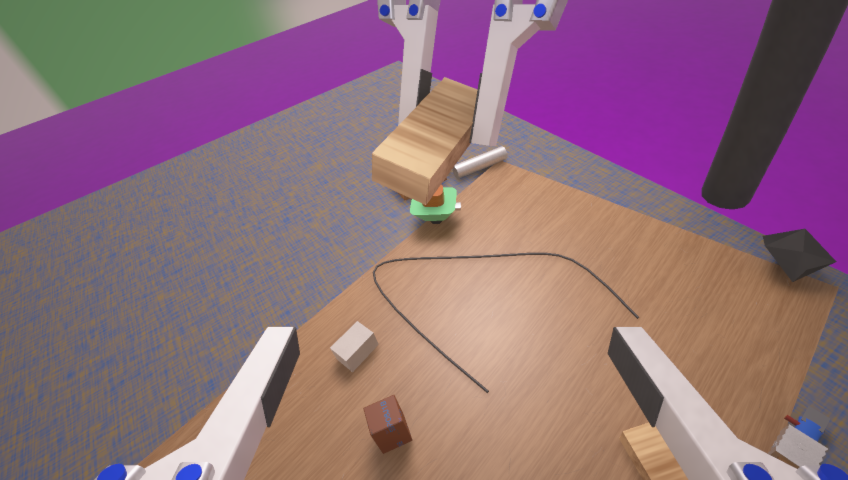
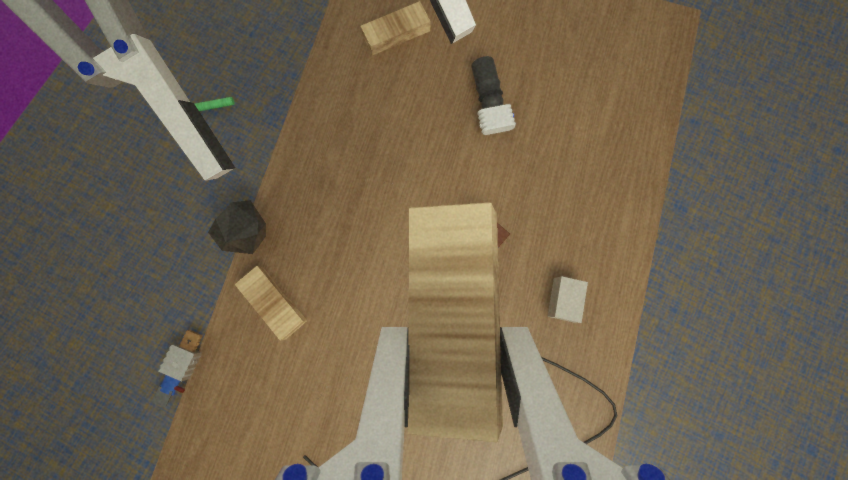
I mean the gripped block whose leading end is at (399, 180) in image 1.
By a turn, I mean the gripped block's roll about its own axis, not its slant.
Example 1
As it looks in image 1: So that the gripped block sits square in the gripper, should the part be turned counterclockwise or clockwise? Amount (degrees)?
Counterclockwise, 16 deg

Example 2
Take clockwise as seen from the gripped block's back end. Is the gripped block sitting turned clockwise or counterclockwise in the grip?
Counterclockwise

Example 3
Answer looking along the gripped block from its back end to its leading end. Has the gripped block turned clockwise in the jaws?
No

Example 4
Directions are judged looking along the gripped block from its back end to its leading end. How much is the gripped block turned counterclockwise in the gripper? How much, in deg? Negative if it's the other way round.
16
